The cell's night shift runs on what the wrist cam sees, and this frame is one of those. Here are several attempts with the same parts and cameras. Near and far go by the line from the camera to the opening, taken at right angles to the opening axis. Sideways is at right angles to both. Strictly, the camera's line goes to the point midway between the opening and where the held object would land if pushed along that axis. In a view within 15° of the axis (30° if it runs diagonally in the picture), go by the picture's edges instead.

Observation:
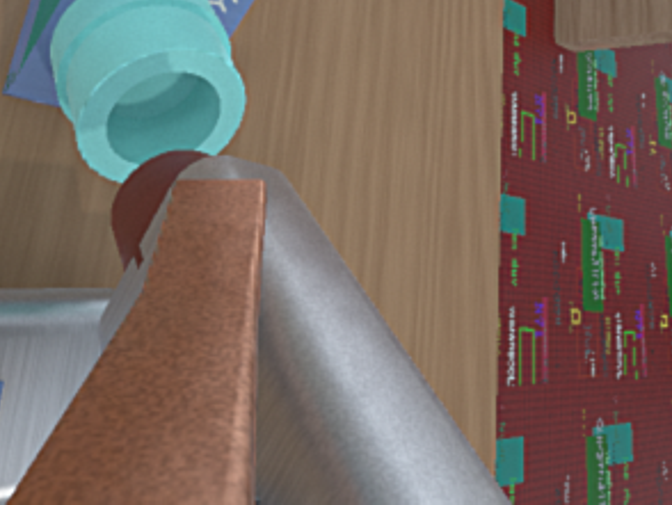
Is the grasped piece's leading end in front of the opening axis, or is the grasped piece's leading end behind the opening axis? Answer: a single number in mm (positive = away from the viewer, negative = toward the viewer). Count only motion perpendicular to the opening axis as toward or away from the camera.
-3.8
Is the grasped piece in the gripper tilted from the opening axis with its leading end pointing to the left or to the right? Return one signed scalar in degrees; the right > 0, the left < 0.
-3.2
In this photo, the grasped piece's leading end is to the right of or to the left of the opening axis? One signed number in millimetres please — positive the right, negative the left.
-3.8
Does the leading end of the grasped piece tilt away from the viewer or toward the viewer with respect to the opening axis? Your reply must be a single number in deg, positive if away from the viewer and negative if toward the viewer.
8.4
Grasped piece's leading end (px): (171, 200)

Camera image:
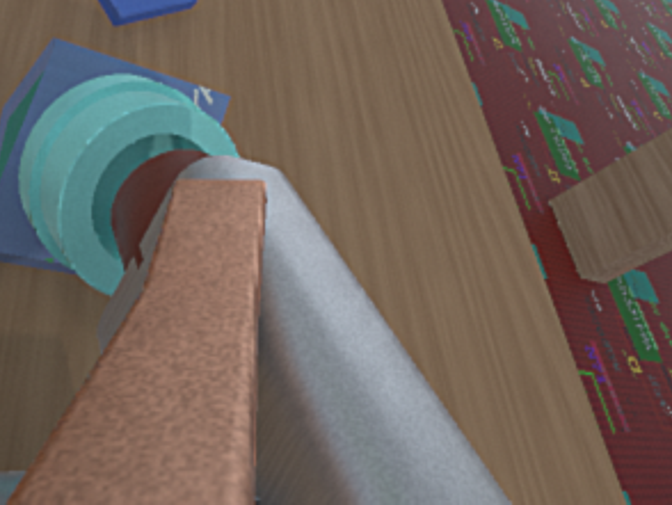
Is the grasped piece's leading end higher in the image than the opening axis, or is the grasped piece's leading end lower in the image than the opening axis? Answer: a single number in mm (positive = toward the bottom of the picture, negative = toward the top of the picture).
-2.0
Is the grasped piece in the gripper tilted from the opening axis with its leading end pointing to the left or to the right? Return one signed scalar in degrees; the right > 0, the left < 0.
4.0
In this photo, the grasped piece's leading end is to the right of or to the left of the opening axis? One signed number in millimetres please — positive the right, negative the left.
-0.2
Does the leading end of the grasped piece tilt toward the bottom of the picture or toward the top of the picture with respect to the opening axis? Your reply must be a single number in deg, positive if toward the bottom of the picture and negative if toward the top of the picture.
-19.9
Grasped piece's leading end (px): (171, 200)

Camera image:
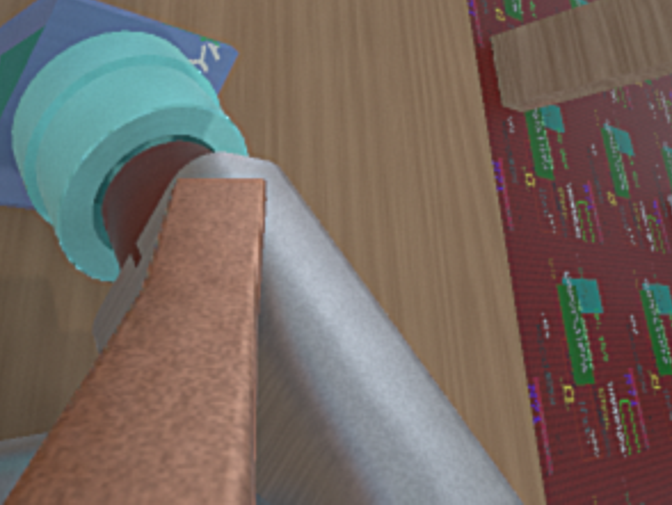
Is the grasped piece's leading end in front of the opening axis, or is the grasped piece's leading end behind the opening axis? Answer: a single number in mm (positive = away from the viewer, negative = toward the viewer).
-2.4
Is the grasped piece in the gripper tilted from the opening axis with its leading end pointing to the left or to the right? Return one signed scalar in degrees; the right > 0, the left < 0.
4.7
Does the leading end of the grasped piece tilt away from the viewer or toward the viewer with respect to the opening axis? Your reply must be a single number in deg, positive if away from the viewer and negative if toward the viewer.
-2.3
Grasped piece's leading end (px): (162, 191)

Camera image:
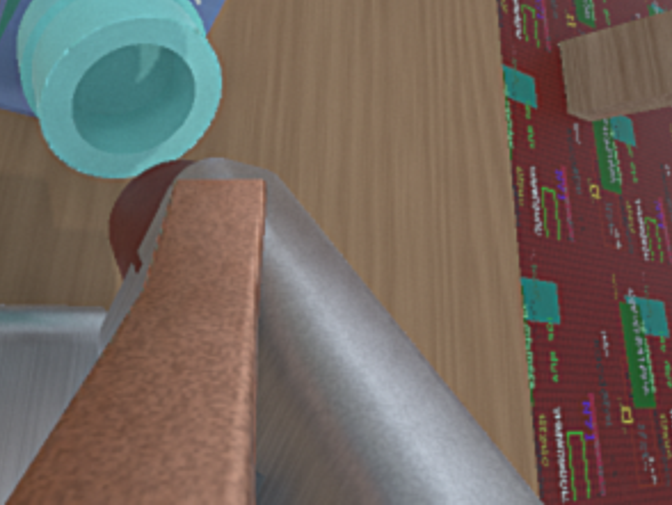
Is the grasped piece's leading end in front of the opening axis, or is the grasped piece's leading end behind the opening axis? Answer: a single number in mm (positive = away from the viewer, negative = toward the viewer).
11.3
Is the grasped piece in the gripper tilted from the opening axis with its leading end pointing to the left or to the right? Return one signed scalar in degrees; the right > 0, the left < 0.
-2.5
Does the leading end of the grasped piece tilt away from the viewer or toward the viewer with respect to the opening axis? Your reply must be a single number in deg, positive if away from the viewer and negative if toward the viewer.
3.6
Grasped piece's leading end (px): (168, 212)

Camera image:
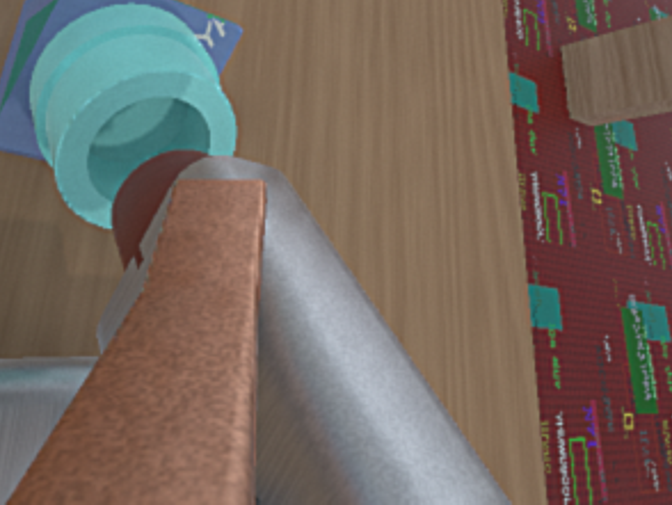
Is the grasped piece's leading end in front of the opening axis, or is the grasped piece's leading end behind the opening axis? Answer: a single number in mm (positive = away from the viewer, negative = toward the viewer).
0.0
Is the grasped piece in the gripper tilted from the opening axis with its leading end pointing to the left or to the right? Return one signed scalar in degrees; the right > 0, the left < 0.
0.0
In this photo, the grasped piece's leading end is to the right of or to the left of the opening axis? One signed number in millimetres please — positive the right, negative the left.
0.0
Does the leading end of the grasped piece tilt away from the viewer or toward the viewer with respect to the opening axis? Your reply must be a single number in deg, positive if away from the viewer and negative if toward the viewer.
0.0
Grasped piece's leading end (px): (171, 200)
